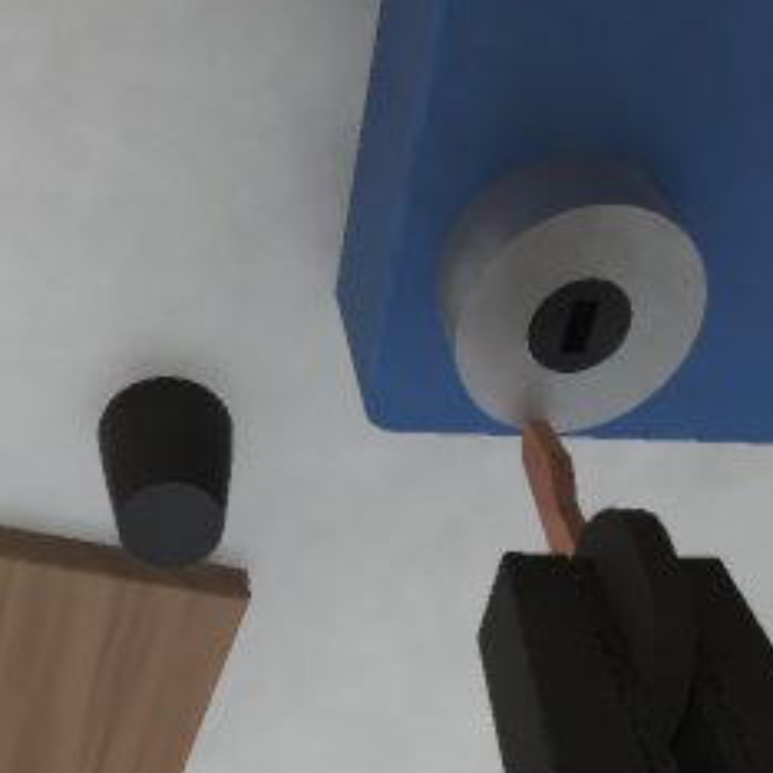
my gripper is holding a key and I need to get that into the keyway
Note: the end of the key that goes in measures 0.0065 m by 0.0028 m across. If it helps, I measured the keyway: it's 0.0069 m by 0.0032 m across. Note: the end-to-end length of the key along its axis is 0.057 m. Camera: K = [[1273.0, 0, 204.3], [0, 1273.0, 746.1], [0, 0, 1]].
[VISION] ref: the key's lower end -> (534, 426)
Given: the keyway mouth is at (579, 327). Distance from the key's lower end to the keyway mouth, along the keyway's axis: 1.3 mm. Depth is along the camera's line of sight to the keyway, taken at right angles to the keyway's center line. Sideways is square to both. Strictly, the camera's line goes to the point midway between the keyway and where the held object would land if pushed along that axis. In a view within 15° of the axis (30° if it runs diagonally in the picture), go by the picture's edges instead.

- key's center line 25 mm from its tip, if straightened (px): (584, 550)
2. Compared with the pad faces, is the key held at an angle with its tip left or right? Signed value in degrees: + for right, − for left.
+2
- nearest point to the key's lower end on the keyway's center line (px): (582, 332)
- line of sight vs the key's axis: 36 deg
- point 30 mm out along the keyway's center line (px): (652, 474)
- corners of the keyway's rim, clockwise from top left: (574, 299), (600, 300), (583, 353), (558, 352)
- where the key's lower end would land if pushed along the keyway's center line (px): (532, 420)
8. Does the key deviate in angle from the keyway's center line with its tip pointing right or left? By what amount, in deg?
right, 2 deg
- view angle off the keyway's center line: 35 deg
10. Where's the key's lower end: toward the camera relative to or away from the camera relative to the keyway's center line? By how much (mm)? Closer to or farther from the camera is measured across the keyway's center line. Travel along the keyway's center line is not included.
away, 9.4 mm
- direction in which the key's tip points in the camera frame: [-0.01, -0.73, 0.68]
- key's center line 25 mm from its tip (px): (576, 549)
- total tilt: 2 deg
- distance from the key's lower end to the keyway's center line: 13.3 mm
